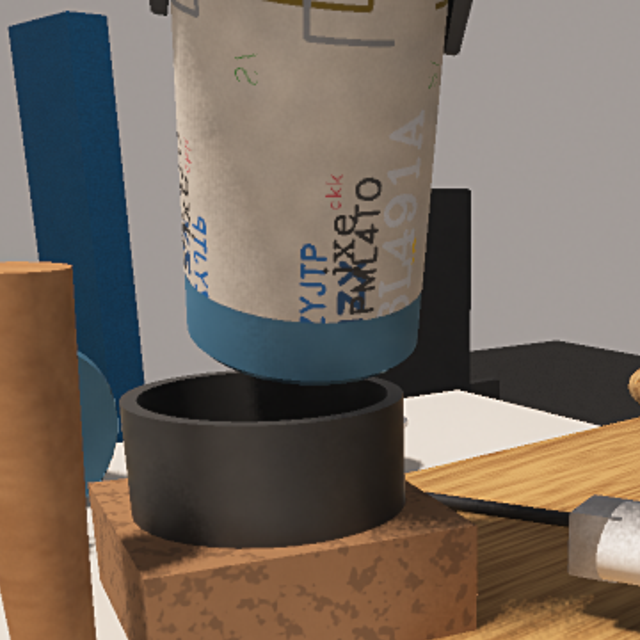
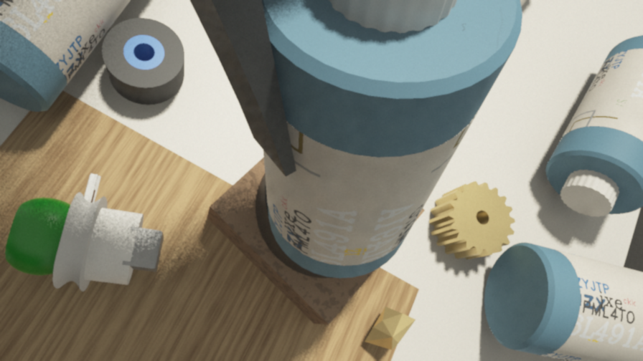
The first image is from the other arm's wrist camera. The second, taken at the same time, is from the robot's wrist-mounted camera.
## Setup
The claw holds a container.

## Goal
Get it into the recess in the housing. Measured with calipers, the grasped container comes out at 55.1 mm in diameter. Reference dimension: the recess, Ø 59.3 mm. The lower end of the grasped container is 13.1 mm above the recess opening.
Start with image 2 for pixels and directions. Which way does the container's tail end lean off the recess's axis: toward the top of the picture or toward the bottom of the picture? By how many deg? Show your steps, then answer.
Leading end at (338, 212)
50 mm back along its center line: (353, 142)
If it were straight, that would be at (388, 178)
The difference has a component of 35.6 px toward the top of the picture
At about 3.14 px/mm, that's 35.6 / 3.14 = 11.3 mm
Its tail end leans asin(11.3 / 50) = 13° that way, so its leading end points toward the bottom of the picture
Answer: up, 13°
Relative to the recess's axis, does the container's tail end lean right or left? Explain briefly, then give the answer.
Leading end at (338, 212)
50 mm back along its center line: (353, 142)
If it were straight, that would be at (388, 178)
The difference has a component of 31.2 px left
At about 3.11 px/mm, that's 31.2 / 3.11 = 10.0 mm
Its tail end leans asin(10.0 / 50) = 12° that way, so its leading end points right
Answer: left
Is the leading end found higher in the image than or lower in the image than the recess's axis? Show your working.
Leading end at (338, 212), recess at (341, 195)
Gap along the axis ≈ 13.1 mm
Pushed straight in, it lands at (329, 218)
Its miss has a component of 24.0 px toward the bottom of the picture
Scale that way ≈ 2.29 px/mm
Offset = 24.0 / 2.29 = 10.5 mm
Answer: lower
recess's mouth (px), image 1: (265, 393)
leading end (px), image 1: (304, 335)
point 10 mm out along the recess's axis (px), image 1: (262, 352)
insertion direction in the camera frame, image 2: [-0.27, 0.26, 0.93]
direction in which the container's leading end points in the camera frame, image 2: [-0.06, 0.48, 0.87]
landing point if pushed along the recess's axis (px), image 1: (307, 387)
